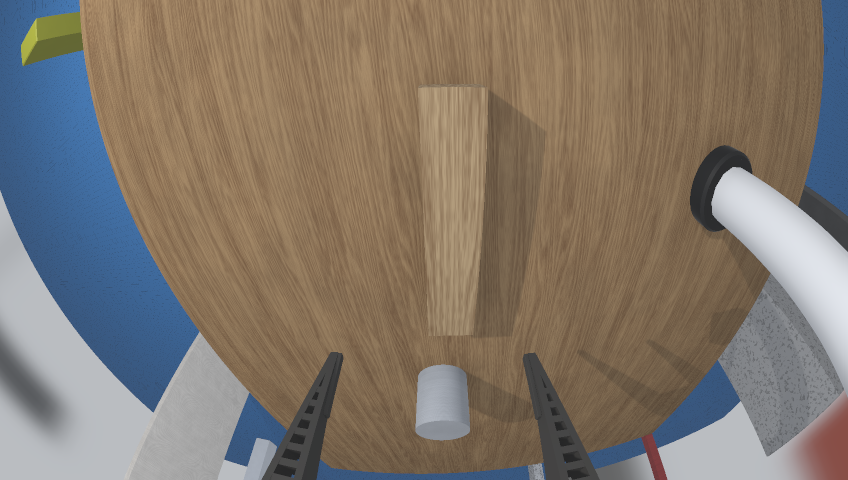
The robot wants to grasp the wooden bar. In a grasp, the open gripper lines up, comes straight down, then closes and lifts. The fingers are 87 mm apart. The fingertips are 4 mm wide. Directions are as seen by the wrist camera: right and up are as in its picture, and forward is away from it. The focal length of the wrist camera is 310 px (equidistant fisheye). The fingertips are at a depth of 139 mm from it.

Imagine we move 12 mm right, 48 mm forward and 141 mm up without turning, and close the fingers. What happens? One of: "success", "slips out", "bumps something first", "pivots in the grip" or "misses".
success
